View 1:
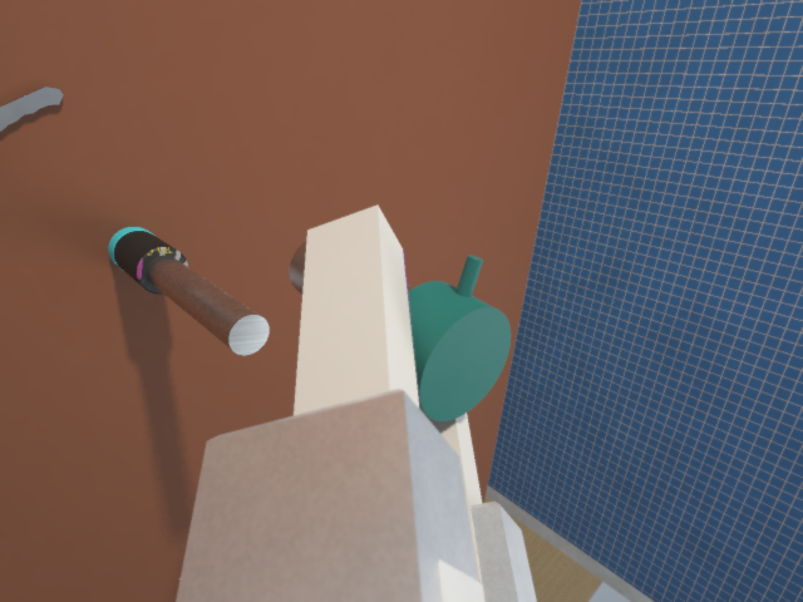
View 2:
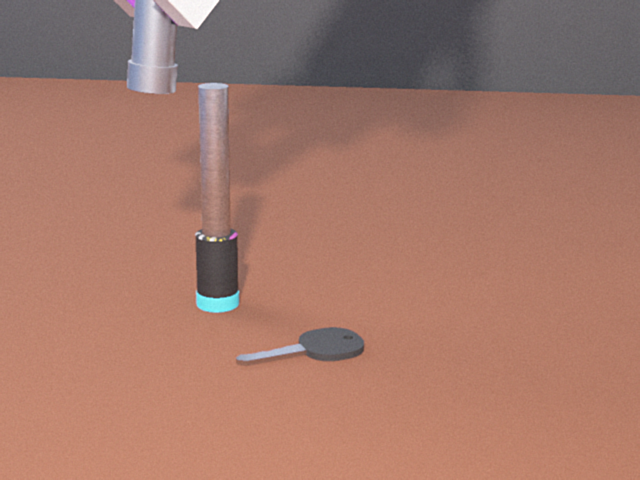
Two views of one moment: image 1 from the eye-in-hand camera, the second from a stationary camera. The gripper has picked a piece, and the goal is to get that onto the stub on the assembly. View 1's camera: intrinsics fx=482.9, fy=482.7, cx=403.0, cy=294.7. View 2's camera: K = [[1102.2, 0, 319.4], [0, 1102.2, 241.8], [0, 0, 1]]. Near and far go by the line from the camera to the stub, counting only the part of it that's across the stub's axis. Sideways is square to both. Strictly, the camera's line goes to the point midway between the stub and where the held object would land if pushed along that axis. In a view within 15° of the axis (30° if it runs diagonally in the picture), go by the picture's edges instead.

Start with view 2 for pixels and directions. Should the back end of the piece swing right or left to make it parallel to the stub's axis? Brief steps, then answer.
Leading end at [151, 89]
30 mm back along its center line: [156, 12]
If it were straight, that would be at [148, 12]
The difference has a component of 7.9 px right
At about 2.63 px/mm, that's 7.9 / 2.63 = 3.0 mm
Its back end leans asin(3.0 / 30) = 6° that way, so its leading end points left
So: Left

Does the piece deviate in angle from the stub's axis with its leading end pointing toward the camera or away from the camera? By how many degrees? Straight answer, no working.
2° toward

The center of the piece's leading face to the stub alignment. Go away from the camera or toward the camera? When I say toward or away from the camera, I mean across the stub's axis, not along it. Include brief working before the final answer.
View 2: leading end at [151, 89], stub at [213, 86]
View 1: leading end at [318, 265], stub at [249, 335]
Let g be the gap along the axis, d the offset away from view 2's camera, and s the offset to the right in view 2
s ≈ -24.6 mm
In view 2 it looks -1.1 mm out along the axis: 0.98 g + 0.2 d + 0.01 s = -1.1
In view 1 it looks 2.6 mm out along the axis: 0.6 g + 0.68 d - 0.42 s = 2.6
Solving: g = 1.8 mm, d = -12.9 mm
So: Away

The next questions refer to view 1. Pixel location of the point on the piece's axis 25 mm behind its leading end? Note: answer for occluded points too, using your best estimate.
[367, 298]

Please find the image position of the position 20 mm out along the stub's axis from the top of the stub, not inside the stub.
[288, 364]

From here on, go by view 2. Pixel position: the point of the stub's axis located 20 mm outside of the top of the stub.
[212, 36]

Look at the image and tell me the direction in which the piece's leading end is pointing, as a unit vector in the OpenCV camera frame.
[-0.11, 0.95, 0.29]

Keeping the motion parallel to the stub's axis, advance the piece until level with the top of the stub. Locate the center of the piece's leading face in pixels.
[151, 93]

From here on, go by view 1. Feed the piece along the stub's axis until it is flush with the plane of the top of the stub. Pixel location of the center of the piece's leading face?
[315, 264]

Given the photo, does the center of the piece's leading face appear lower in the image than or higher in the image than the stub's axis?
Higher
